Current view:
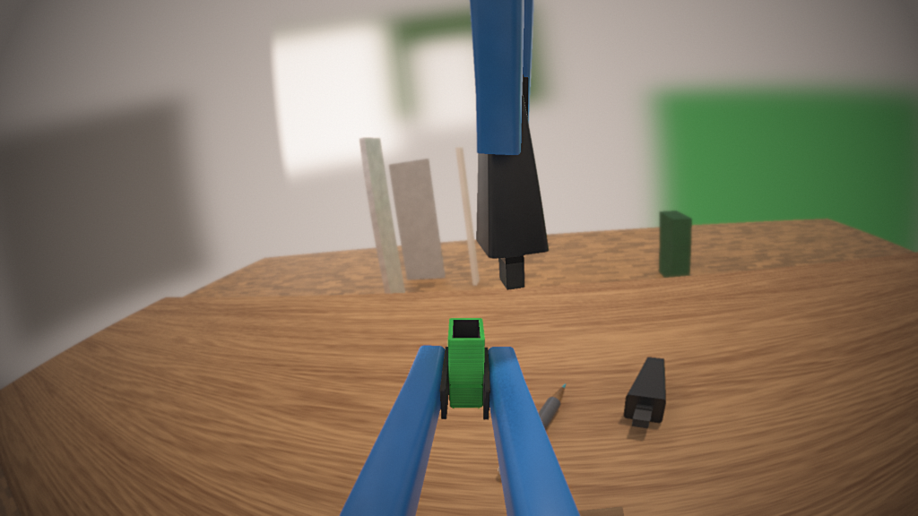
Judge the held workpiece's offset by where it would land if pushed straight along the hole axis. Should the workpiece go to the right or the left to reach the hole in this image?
The left
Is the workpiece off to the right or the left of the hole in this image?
The right
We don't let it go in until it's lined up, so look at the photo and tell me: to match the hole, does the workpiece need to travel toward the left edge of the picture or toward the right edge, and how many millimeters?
Toward the left edge, 16.1 mm
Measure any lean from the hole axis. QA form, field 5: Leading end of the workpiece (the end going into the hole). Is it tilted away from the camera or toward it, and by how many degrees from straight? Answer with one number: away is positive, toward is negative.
2°
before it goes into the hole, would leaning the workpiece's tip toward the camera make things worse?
no
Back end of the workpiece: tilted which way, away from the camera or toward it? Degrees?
Toward the camera, 2°
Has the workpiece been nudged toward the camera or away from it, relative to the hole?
Away from it
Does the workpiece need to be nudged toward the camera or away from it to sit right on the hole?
Toward it
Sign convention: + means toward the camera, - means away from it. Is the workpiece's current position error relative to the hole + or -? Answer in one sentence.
The error is -.
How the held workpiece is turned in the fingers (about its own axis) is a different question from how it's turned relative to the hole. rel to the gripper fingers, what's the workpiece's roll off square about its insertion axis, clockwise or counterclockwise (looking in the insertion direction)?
counterclockwise
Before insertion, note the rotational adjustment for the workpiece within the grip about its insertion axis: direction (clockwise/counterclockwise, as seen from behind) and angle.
Clockwise, 23°
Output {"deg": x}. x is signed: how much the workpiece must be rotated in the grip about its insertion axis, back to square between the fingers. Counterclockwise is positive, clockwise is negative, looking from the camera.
{"deg": -23}
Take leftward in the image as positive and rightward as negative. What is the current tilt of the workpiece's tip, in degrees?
-5°
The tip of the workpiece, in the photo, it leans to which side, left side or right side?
right
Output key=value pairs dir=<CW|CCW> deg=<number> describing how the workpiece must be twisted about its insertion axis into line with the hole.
dir=CW deg=8
